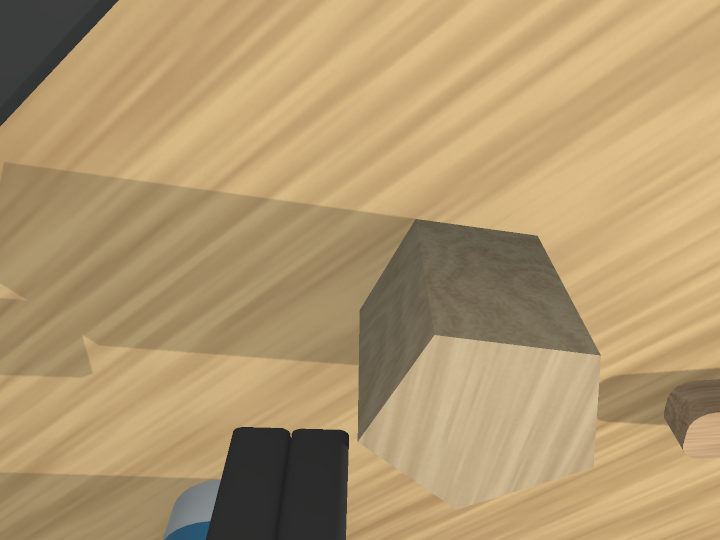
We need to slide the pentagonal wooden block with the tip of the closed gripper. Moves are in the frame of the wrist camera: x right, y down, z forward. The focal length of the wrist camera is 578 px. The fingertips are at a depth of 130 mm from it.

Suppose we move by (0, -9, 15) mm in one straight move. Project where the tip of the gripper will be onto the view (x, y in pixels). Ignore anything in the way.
(300, 402)

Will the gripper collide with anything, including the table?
No
